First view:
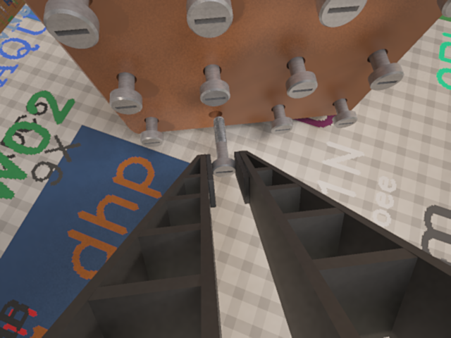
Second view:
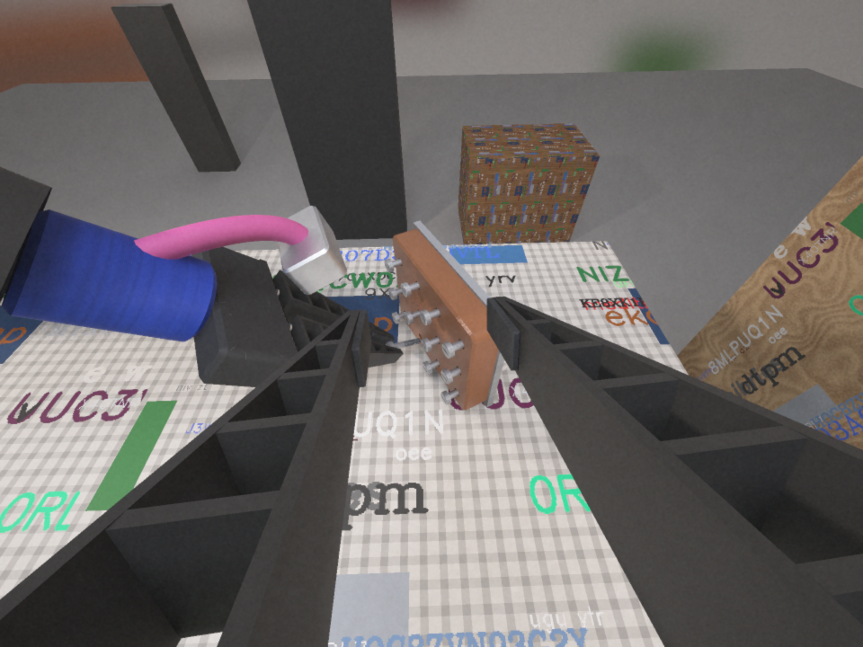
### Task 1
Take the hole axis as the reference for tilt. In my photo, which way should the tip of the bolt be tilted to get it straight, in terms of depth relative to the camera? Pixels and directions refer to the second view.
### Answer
Toward the camera

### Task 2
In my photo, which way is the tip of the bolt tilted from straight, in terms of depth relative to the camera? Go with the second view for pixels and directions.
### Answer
Away from the camera

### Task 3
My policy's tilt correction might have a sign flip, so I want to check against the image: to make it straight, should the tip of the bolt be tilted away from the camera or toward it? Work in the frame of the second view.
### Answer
The tip should be tilted toward the camera.

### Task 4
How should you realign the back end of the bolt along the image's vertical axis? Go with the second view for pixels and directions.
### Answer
Tilt it down

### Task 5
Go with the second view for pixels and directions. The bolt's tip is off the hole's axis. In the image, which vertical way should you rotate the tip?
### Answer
Up

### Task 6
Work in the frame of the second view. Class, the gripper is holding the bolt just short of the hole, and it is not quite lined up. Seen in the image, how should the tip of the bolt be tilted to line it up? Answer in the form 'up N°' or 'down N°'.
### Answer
up 8.7°

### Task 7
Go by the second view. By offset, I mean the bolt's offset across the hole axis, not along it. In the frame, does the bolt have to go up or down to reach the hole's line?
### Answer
It has to go up in the frame.

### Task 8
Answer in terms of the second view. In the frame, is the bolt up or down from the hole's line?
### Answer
It's down from the line in the frame.
